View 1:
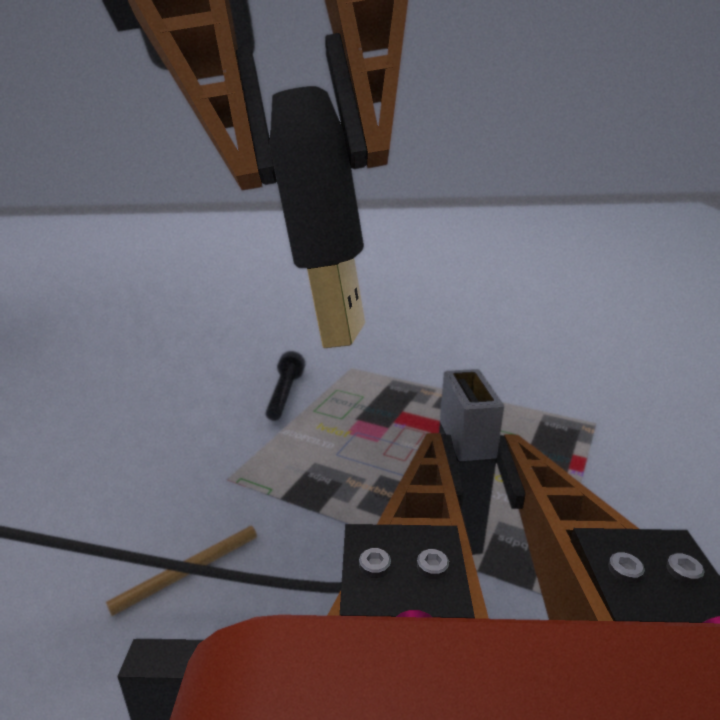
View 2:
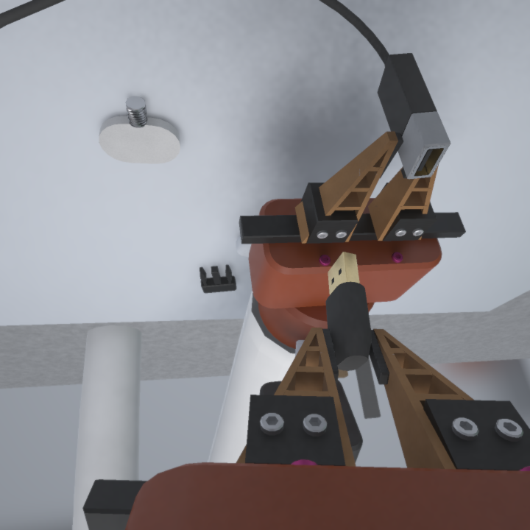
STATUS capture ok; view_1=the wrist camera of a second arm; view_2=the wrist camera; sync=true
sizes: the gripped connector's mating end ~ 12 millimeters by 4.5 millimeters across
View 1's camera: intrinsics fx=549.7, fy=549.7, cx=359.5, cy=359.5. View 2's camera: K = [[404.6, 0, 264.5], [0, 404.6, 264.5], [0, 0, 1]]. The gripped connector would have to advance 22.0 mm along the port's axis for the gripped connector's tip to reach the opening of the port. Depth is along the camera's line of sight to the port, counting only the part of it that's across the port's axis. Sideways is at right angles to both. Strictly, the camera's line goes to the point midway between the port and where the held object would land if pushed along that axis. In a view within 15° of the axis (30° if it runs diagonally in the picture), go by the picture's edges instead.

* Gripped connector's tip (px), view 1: [345, 335]
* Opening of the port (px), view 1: [472, 386]
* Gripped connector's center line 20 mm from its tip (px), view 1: [321, 203]
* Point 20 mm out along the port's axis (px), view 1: [482, 296]
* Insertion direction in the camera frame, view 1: [0.00, 0.89, 0.45]
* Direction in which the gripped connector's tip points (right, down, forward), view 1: [0.17, 0.94, 0.30]
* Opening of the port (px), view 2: [428, 162]
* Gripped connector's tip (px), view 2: [341, 263]
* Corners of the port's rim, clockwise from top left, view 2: [427, 149], [444, 147], [428, 174], [413, 176]
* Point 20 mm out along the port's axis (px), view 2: [449, 216]
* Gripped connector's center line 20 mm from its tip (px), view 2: [347, 317]
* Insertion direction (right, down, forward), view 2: [-0.12, -0.89, 0.44]
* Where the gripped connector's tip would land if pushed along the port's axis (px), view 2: [328, 207]
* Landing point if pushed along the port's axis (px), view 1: [346, 452]

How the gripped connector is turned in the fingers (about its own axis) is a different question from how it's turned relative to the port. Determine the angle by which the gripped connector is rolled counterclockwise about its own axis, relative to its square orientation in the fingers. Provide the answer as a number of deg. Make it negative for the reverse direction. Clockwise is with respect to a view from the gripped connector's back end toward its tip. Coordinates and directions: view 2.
-17.1

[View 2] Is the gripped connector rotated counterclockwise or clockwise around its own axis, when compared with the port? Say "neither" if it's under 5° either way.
Clockwise

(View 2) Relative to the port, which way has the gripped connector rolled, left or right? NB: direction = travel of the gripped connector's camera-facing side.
Right

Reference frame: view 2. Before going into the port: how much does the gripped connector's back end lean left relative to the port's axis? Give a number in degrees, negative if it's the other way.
3.8

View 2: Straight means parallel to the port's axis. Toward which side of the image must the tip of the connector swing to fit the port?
Left

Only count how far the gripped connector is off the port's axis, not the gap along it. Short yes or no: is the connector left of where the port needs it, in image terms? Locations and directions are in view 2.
Yes

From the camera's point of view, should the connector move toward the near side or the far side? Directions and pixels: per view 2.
Toward the near side.

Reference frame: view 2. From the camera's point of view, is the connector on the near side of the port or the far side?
The far side.

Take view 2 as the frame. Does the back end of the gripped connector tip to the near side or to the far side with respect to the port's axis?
Near side

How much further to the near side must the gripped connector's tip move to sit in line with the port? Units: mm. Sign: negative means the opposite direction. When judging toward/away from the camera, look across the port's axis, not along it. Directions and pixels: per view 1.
-26.0

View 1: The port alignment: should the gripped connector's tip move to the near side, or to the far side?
Far side
